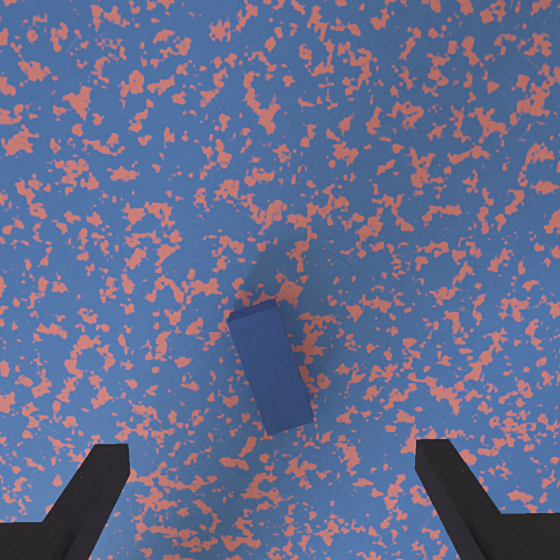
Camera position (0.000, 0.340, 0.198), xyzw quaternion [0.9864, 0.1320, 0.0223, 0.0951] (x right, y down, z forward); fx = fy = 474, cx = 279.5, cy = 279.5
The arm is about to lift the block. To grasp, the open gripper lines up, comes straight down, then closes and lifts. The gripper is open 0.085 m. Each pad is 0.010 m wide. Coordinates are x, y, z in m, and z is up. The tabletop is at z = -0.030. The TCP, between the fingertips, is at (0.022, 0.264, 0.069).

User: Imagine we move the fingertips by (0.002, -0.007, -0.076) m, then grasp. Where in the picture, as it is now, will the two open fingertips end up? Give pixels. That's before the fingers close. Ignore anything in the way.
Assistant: (180, 378) and (365, 376)

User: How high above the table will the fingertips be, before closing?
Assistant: 0.023 m

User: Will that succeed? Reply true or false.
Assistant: false

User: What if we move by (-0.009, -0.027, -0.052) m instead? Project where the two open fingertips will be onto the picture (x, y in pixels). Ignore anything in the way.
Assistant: (132, 438) and (337, 435)

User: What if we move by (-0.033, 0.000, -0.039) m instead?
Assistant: (73, 378) and (301, 376)

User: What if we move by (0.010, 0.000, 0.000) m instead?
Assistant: (161, 465) and (444, 460)
